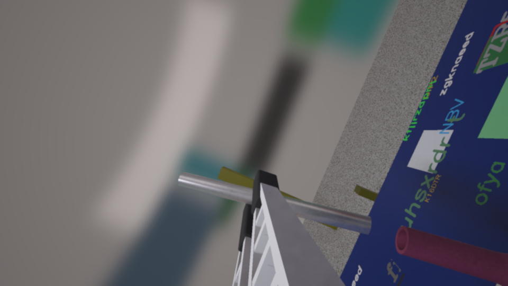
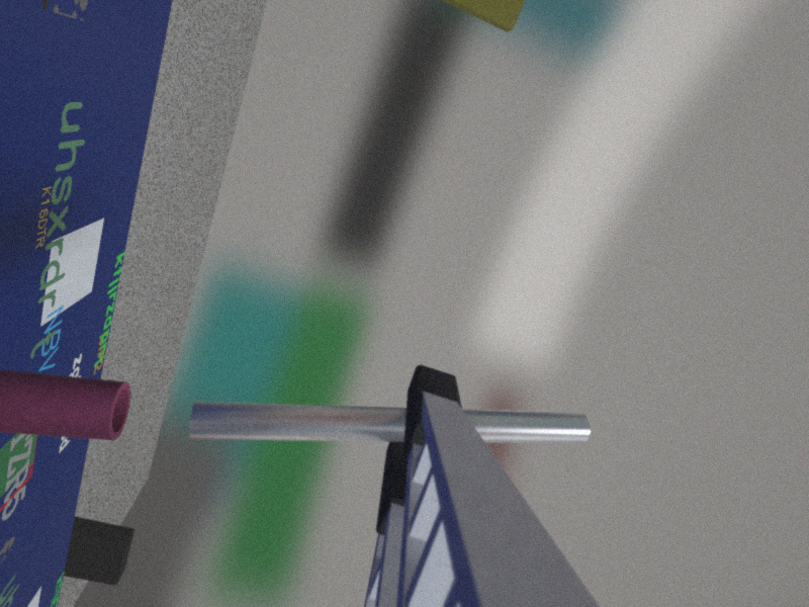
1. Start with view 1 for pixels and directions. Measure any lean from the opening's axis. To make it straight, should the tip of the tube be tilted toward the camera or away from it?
The tip should be tilted 3° away from the camera.
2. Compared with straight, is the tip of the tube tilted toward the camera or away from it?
The tip is tilted 3° toward the camera.
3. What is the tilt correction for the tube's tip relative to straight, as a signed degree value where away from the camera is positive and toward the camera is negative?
+3°
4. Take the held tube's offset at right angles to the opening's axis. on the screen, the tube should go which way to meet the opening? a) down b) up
a
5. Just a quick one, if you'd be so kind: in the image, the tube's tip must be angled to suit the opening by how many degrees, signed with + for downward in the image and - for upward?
+2°
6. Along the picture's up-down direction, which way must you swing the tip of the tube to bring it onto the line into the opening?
Downward
